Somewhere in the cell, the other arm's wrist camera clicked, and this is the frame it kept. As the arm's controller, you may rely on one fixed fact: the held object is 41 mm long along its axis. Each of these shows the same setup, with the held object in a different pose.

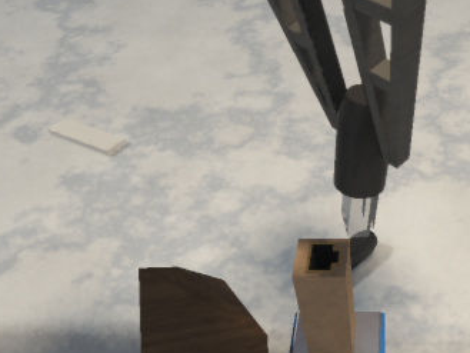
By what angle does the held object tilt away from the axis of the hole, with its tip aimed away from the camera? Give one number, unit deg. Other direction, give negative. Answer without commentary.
1.2
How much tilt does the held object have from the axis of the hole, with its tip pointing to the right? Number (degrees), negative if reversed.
-7.4
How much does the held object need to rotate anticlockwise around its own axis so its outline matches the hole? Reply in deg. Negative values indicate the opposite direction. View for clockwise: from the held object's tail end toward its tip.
-13.9
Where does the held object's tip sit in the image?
(354, 224)
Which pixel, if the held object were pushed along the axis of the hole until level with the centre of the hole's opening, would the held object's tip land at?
(356, 255)

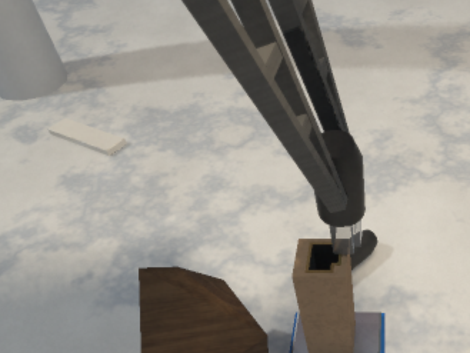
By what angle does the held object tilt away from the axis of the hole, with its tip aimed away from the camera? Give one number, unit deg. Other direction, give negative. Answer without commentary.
10.4
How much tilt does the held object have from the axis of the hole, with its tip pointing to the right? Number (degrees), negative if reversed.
1.3
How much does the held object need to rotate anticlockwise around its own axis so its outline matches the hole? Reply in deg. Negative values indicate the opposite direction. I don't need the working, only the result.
2.5
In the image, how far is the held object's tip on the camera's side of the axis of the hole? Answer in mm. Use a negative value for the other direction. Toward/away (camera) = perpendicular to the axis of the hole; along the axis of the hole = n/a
-5.5
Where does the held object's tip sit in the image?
(345, 240)
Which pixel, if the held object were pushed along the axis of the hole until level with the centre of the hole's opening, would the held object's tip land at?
(345, 242)

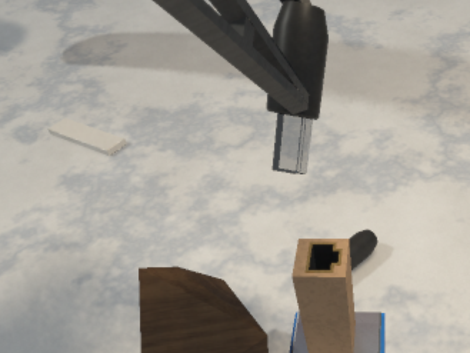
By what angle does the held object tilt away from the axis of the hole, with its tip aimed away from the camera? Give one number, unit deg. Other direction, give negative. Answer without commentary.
-30.1
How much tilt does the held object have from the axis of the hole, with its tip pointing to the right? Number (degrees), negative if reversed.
-16.2
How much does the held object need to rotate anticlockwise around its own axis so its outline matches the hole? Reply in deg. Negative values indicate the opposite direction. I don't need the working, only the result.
0.0
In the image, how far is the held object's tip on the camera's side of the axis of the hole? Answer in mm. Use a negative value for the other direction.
-6.7
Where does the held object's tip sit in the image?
(286, 171)
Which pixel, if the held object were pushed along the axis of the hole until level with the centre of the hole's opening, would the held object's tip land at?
(300, 245)

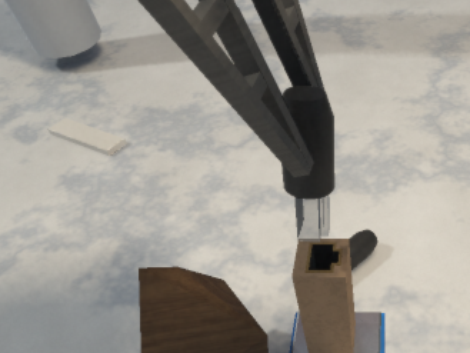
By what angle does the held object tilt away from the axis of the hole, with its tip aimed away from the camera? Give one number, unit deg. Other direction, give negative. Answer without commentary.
-7.0
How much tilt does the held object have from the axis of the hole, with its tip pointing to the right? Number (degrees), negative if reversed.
-5.0
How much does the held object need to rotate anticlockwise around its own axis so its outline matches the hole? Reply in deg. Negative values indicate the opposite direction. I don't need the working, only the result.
2.2
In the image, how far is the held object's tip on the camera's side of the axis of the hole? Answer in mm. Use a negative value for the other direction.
0.2
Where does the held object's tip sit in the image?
(311, 231)
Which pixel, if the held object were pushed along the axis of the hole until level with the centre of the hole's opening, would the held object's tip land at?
(315, 258)

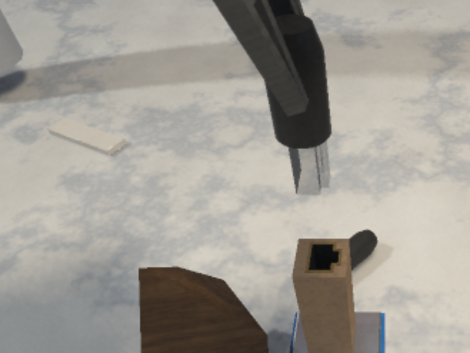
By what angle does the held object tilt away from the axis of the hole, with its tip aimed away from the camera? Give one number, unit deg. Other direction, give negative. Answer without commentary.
0.0
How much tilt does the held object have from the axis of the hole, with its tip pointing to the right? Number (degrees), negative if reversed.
0.0
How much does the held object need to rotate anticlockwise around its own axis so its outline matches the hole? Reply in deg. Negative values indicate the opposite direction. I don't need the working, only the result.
0.0
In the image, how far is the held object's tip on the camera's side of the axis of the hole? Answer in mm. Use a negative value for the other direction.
0.0
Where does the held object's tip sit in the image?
(310, 182)
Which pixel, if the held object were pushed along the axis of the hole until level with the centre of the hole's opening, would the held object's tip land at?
(321, 257)

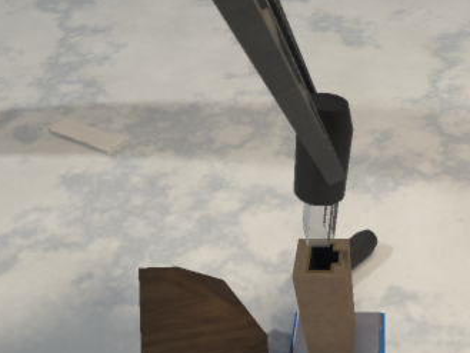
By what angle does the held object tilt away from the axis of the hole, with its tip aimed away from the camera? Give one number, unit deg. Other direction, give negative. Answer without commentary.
-3.5
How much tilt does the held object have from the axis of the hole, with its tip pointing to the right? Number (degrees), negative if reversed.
-10.8
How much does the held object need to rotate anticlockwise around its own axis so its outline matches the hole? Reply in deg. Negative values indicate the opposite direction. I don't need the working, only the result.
-14.2
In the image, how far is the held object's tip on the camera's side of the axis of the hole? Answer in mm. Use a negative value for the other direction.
1.8
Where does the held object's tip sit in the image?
(315, 235)
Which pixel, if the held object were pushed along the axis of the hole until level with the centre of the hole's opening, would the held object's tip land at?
(319, 261)

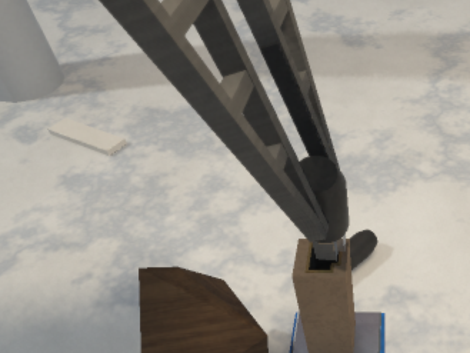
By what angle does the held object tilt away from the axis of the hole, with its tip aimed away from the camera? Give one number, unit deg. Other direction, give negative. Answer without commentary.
22.9
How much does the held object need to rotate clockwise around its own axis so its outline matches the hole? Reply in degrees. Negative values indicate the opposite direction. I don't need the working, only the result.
-3.2
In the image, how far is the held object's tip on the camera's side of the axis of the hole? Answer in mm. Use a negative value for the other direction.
-1.4
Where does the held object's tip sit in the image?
(328, 243)
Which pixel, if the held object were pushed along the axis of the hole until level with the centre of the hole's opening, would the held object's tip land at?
(329, 252)

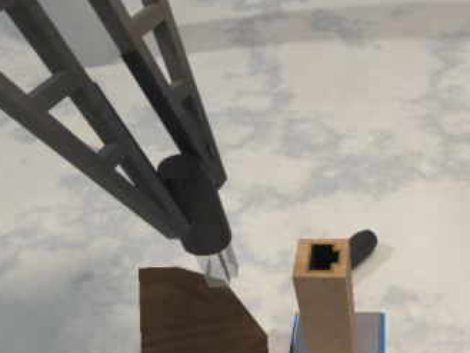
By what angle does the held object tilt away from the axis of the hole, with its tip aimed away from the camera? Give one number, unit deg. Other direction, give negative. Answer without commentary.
2.6
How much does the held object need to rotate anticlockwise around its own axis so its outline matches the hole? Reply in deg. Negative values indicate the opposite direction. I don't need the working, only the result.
-6.8
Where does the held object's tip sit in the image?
(221, 273)
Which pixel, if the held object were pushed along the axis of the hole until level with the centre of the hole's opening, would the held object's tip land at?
(221, 274)
